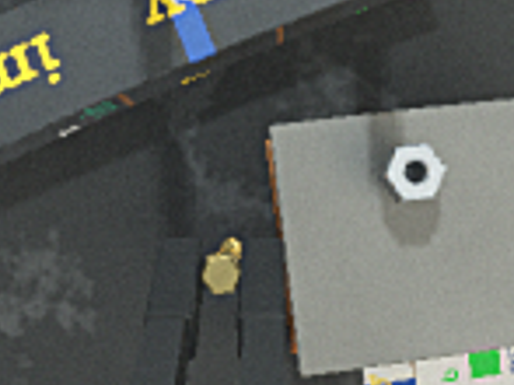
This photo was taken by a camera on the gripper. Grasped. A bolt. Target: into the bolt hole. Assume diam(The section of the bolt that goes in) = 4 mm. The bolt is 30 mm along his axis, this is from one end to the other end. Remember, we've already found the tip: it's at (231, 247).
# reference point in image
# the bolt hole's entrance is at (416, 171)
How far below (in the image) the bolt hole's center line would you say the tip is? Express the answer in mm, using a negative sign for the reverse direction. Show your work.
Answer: Tip at (231, 247), bolt hole at (416, 171)
Gap along the axis ≈ 11.4 mm
Pushed straight in, it lands at (234, 246)
Its miss has a component of 75.1 px toward the bottom of the picture
Scale that way ≈ 4.63 px/mm
Offset = 75.1 / 4.63 = 16.2 mm
Answer: 16.2
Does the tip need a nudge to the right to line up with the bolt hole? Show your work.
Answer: Tip at (231, 247), bolt hole at (416, 171)
Gap along the axis ≈ 11.4 mm
Pushed straight in, it lands at (234, 246)
Its miss has a component of 182.1 px to the left
Scale that way ≈ 4.62 px/mm
Offset = 182.1 / 4.62 = 39.4 mm
Answer: yes
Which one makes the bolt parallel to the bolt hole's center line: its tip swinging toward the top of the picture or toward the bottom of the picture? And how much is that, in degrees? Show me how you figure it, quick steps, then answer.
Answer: Tip at (231, 247)
20 mm back along its center line: (225, 265)
If it were straight, that would be at (225, 250)
The difference has a component of 14.2 px toward the bottom of the picture
At about 5.61 px/mm, that's 14.2 / 5.61 = 2.5 mm
Its back end leans asin(2.5 / 20) = 7° that way, so its tip points toward the top of the picture
Answer: 7° down
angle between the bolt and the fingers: 26°
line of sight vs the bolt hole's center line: 10°
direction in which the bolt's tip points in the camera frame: [0.00, -0.16, 0.99]
